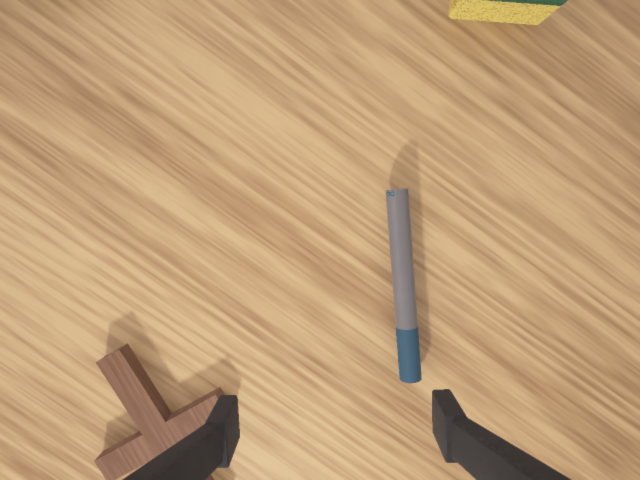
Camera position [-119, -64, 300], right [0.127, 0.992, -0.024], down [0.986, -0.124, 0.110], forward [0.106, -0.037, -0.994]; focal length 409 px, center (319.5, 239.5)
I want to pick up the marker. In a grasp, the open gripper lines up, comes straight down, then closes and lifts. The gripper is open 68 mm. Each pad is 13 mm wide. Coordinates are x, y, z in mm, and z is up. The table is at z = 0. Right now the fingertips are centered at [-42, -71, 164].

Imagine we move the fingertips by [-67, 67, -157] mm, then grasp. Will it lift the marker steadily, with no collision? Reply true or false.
true

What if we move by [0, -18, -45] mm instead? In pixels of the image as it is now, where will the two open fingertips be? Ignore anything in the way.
[222, 368] and [368, 364]

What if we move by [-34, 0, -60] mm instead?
[255, 285] and [394, 280]

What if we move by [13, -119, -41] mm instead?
[13, 422] and [156, 418]

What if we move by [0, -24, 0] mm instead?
[174, 423] and [364, 418]
